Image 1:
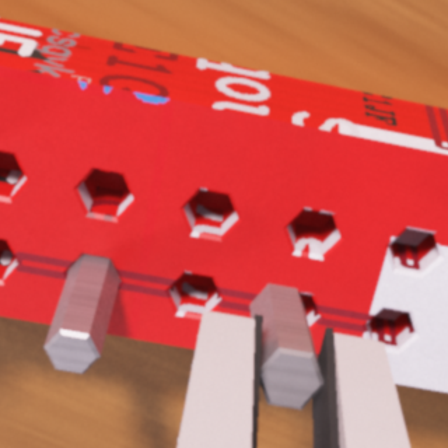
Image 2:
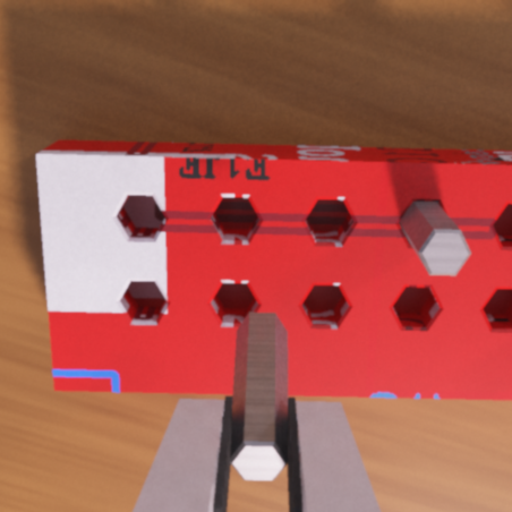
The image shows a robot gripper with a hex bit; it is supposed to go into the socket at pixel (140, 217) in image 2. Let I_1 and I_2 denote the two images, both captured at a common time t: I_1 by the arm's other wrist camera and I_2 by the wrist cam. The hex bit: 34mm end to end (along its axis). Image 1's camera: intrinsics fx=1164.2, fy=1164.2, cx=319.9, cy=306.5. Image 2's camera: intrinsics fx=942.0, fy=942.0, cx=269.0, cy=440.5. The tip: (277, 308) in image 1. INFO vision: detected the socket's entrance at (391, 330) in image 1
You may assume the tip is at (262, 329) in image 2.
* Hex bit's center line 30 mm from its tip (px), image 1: (288, 369)
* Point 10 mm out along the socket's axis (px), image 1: (395, 362)
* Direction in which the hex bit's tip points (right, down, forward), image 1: [-0.08, -0.26, 0.96]
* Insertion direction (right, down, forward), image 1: [-0.02, -0.53, 0.85]
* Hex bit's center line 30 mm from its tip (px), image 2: (259, 444)
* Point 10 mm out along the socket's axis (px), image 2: (133, 228)
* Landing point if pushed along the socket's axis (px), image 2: (262, 293)
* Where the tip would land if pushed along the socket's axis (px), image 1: (279, 239)

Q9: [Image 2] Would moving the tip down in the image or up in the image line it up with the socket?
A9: Up

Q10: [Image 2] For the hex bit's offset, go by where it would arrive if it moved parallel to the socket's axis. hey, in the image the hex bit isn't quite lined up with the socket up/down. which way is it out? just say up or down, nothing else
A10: down

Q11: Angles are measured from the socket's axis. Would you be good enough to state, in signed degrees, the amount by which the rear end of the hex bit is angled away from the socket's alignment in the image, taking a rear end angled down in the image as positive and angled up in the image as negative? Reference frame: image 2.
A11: +17°

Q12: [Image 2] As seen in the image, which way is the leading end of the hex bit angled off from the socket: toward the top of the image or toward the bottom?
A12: top

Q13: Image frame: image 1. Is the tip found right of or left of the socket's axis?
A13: Left

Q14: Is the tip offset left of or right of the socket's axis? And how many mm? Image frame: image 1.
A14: Left, 18.6 mm
